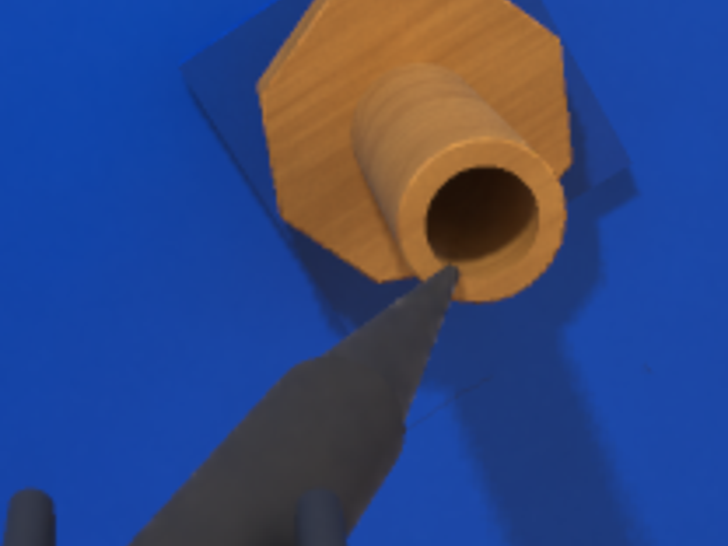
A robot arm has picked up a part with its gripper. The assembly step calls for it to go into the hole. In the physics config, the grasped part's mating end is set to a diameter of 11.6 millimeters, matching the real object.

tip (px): (450, 274)
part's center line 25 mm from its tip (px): (404, 334)
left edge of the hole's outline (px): (425, 222)
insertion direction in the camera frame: [0.00, -0.38, 0.92]
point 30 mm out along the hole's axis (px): (530, 291)
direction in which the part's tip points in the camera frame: [0.33, -0.37, 0.87]
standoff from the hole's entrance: 0.5 mm
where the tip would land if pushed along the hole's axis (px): (449, 273)

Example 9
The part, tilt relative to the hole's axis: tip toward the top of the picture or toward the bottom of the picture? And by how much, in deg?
0°

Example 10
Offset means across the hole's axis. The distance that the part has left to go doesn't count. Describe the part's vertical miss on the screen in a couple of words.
Too far down

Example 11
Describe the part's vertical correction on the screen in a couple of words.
Move it up

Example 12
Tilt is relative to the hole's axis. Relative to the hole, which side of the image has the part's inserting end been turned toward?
Right

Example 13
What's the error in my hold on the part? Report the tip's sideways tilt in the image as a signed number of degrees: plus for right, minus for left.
19°
